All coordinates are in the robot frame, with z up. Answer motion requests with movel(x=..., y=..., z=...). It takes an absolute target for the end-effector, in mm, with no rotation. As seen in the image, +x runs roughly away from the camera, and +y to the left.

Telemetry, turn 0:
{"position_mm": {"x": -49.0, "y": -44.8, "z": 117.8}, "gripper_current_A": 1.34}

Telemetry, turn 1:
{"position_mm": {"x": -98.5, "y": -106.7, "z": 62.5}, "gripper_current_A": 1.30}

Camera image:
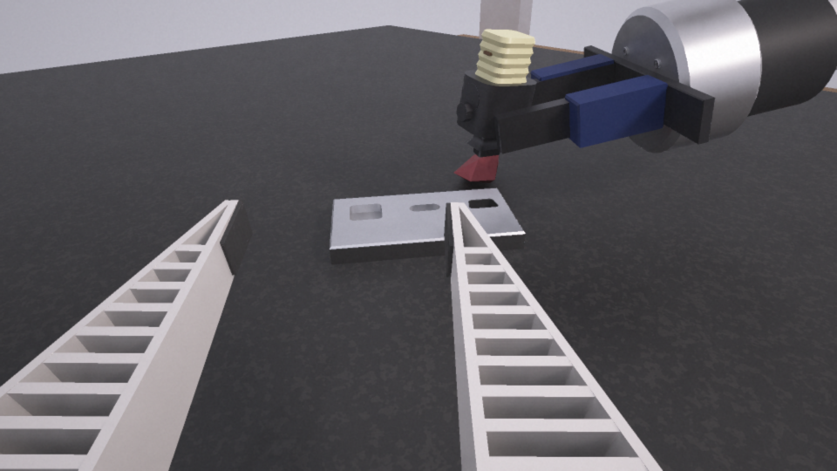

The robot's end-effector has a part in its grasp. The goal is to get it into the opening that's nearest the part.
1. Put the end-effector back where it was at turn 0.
movel(x=-49.0, y=-44.8, z=117.8)
